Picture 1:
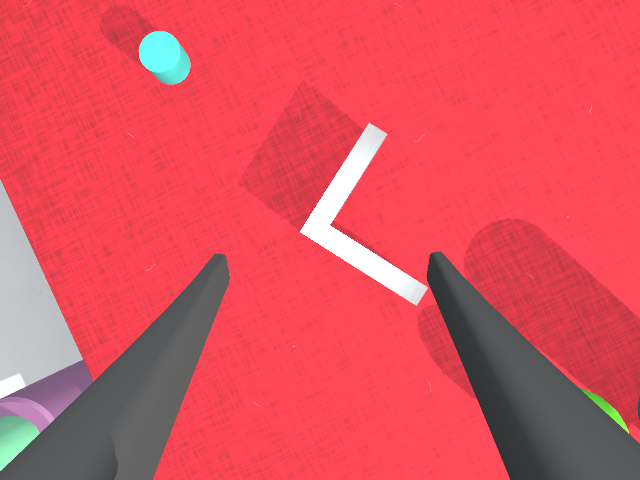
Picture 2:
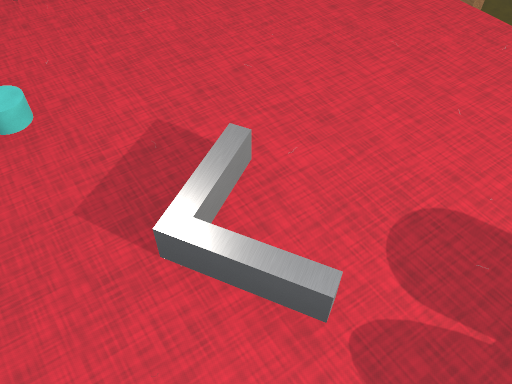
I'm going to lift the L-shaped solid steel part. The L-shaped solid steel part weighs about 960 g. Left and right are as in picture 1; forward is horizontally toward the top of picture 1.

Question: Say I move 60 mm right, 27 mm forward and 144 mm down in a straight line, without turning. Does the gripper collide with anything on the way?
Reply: No.
